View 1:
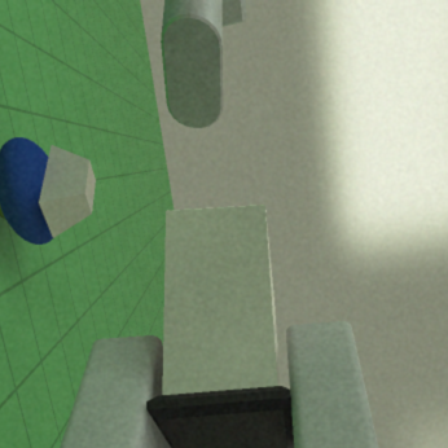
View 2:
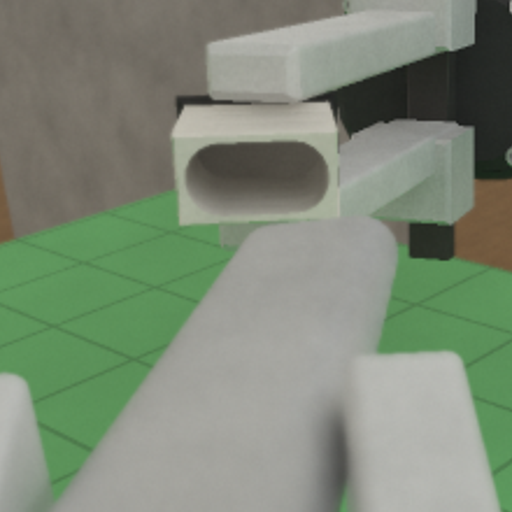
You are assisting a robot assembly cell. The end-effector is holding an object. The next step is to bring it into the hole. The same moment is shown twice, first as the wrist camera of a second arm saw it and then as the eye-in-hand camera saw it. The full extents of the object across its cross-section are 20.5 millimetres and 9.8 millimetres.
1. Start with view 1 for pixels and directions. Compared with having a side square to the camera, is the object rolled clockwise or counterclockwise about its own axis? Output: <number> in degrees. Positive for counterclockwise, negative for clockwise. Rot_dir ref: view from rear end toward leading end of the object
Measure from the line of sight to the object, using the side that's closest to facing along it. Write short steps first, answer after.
Across its leading end, its midline runs from x=166, y=75 to x=220, y=78
Square to the camera, that would run from x=166, y=73 to x=220, y=80
So it's rolled about 5° clockwise
Answer: -5

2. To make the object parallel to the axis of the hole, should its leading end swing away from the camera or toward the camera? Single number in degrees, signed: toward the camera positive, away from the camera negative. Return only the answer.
-10

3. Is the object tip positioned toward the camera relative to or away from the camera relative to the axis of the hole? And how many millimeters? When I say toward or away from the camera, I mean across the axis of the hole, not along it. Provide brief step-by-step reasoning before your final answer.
Leading end at x=193, y=76, hole at x=226, y=256
Gap along the axis ≈ 31.4 mm
Pushed straight in, it lands at x=194, y=226
Its miss has a component of 29.0 px toward the camera
Scale that way ≈ 3.95 px/mm
Offset = 29.0 / 3.95 = 7.3 mm
Answer: Toward, 7.3 mm

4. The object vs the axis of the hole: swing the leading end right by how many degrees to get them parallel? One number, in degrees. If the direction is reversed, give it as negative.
+1

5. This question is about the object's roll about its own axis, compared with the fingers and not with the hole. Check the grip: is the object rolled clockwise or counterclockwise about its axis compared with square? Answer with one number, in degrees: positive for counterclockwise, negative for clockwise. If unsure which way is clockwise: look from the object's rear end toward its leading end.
+6

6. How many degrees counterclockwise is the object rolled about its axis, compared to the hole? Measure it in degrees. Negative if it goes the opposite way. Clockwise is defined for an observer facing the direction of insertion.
+6

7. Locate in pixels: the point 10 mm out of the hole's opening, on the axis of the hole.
x=224, y=206

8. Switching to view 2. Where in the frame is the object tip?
x=318, y=256

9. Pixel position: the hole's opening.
x=257, y=178

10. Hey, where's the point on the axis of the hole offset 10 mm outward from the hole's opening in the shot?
x=256, y=193

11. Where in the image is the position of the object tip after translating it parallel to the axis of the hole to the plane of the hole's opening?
x=310, y=200
